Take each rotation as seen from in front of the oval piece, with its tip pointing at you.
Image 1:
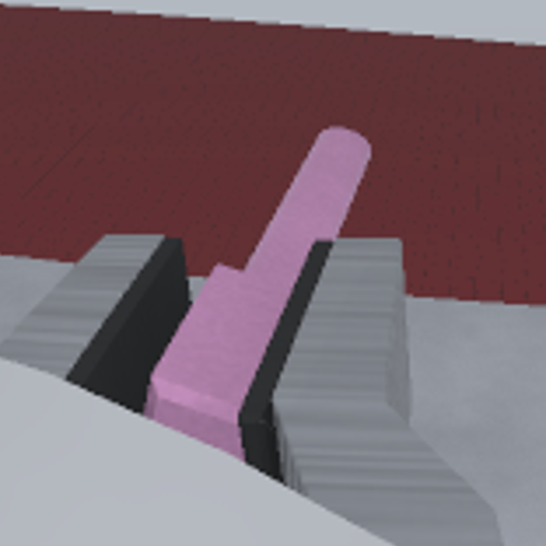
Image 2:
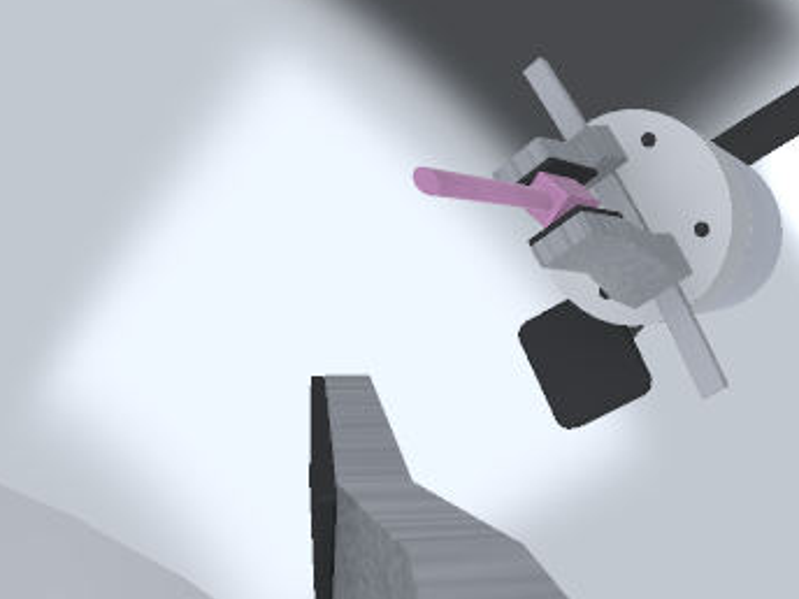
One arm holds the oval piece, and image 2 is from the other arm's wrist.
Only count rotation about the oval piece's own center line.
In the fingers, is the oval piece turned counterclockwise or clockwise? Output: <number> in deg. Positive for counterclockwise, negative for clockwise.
+20

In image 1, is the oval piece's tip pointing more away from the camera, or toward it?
Away
